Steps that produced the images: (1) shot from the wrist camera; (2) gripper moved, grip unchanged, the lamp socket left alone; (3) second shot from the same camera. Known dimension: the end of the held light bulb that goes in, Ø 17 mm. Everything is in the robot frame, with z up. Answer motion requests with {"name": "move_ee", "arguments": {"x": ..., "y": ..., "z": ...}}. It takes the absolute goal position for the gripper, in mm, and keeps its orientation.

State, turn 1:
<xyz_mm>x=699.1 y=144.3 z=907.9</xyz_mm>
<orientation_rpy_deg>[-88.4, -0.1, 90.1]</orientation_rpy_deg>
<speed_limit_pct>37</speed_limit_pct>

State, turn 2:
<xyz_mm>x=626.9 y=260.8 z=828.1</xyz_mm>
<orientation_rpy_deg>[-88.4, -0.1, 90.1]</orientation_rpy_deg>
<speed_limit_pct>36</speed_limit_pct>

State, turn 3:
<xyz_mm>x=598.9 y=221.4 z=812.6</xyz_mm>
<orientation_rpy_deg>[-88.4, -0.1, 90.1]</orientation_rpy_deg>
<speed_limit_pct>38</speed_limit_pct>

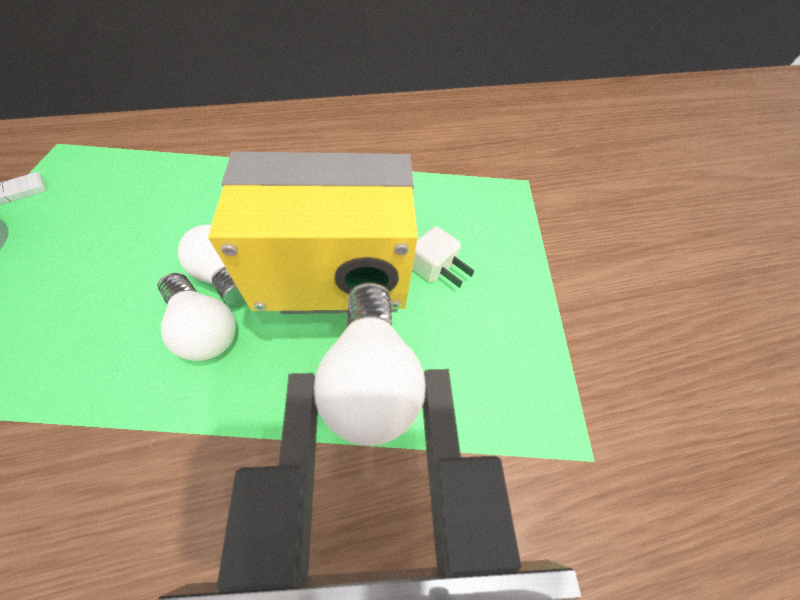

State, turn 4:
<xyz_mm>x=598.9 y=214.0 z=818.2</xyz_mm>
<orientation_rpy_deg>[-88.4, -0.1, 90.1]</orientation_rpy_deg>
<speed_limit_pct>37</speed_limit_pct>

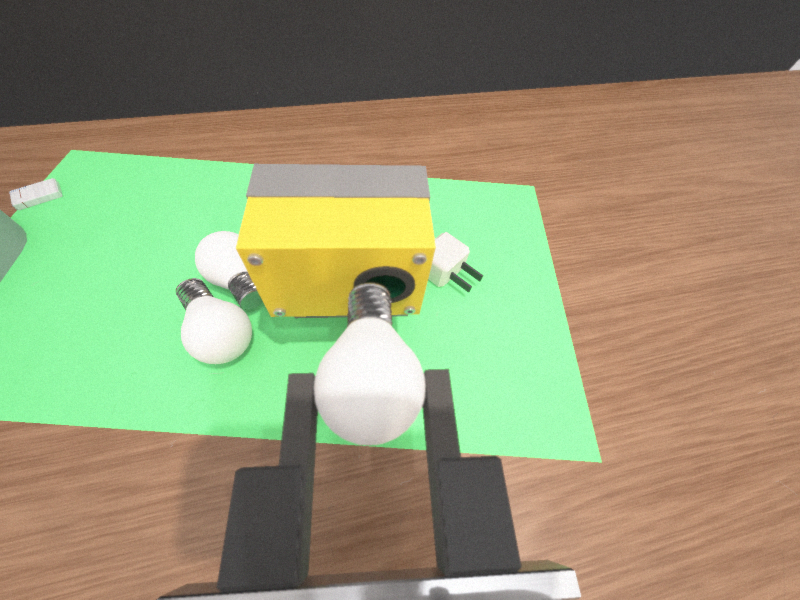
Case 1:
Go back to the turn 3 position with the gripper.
{"name": "move_ee", "arguments": {"x": 598.9, "y": 221.4, "z": 812.6}}
